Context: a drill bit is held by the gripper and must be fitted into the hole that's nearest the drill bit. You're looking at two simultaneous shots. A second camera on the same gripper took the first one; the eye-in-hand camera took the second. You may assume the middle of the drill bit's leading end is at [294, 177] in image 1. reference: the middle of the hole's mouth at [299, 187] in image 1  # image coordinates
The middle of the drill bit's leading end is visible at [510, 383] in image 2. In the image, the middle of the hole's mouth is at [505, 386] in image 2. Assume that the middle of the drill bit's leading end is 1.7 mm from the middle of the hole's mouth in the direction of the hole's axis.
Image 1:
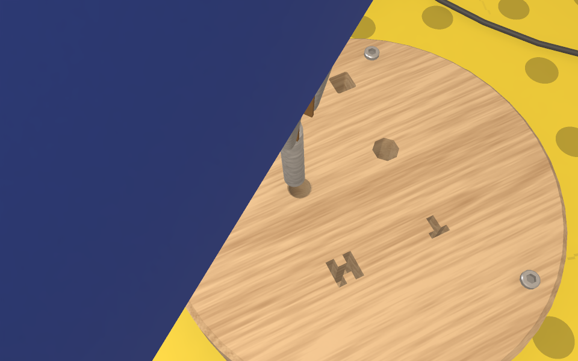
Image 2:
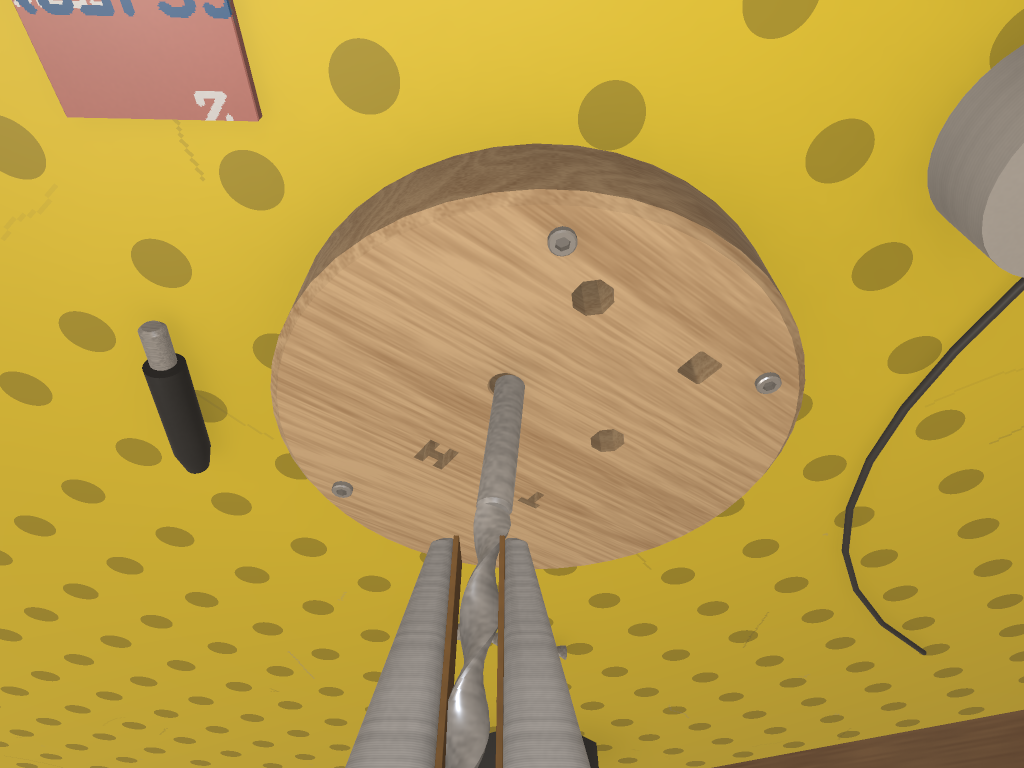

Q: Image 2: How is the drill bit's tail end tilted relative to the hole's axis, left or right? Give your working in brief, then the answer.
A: Leading end at [510, 383]
50 mm back along its center line: [476, 645]
If it were straight, that would be at [509, 646]
The difference has a component of 33.1 px left
At about 7.68 px/mm, that's 33.1 / 7.68 = 4.3 mm
Its tail end leans asin(4.3 / 50) = 5° that way, so its leading end points right
Answer: left
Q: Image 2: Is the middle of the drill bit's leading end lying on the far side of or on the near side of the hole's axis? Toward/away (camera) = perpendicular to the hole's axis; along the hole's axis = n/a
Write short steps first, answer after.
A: Image 2: leading end at [510, 383], hole at [505, 386]
Image 1: leading end at [294, 177], hole at [299, 187]
Let g be the gap along the axis, d the offset away from image 2's camera, and s the offset to the right in image 2
s ≈ 1.0 mm
In image 2 it looks -0.4 mm out along the axis: 0.68 g + 0.73 d = -0.4
In image 1 it looks -1.5 mm across the axis (right is positive): 0.89 d + 0.45 s = -1.5
Solving: g = 1.8 mm, d = -2.2 mm
Answer: near side
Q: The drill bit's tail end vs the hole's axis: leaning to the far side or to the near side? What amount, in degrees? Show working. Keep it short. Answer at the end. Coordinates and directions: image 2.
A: If it were straight, the drill bit would be seen about 43° from end-on
It's seen about 44° from end-on
Its tail end leans 44 - 43 = 1° to the far side, so its leading end points to the near side
Answer: 1° to the far side
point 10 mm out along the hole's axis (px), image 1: [300, 170]
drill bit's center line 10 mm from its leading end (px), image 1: [293, 163]
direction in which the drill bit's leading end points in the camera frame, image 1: [0.04, 0.37, 0.93]
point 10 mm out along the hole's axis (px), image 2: [504, 423]
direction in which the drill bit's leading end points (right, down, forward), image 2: [0.09, -0.68, 0.72]
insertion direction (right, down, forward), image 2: [0.00, -0.68, 0.73]
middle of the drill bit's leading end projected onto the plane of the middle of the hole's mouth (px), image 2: [510, 377]
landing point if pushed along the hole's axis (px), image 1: [294, 180]
